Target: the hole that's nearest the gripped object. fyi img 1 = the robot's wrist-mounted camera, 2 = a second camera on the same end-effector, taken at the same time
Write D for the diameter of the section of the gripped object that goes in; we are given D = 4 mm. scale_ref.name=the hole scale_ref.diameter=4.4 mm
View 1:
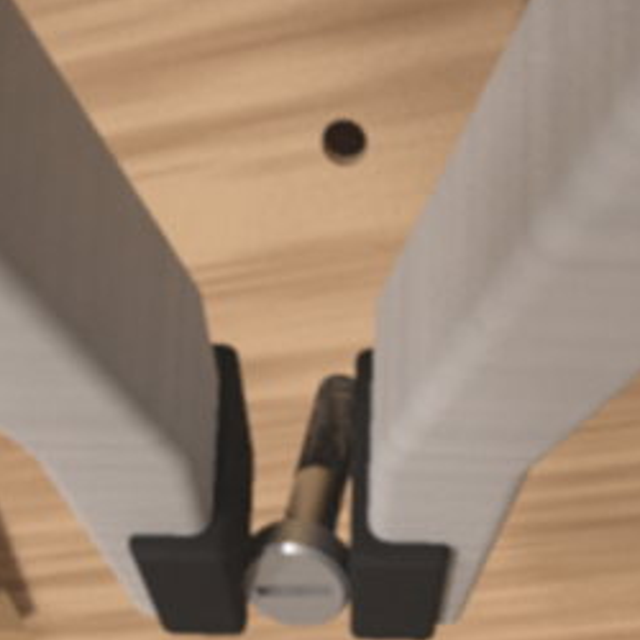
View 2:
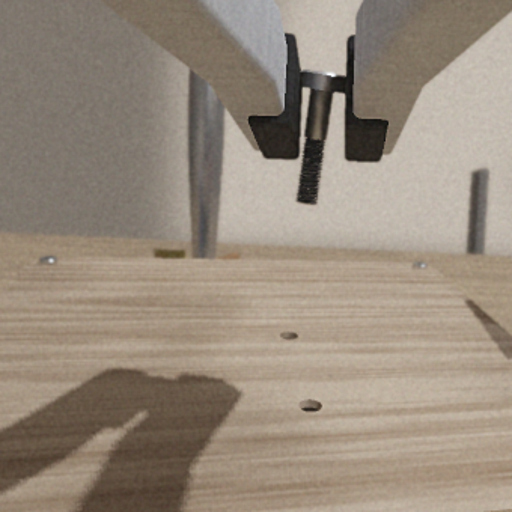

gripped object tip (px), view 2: (306, 203)
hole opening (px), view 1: (344, 143)
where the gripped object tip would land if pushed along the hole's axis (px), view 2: (292, 404)
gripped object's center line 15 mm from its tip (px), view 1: (308, 529)
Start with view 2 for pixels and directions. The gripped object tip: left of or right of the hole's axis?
left
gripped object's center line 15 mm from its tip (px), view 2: (319, 111)
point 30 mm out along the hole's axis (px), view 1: (310, 329)
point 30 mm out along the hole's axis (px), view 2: (322, 252)
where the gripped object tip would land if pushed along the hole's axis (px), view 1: (380, 143)
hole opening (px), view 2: (310, 405)
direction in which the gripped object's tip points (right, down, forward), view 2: [-0.15, 0.95, 0.26]
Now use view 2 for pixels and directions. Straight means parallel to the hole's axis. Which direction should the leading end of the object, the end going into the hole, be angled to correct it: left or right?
right
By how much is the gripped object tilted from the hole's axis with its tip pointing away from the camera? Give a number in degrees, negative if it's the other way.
-1.5
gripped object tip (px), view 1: (342, 394)
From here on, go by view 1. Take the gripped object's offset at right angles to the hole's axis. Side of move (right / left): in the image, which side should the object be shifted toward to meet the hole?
Left
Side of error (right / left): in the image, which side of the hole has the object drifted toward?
Right
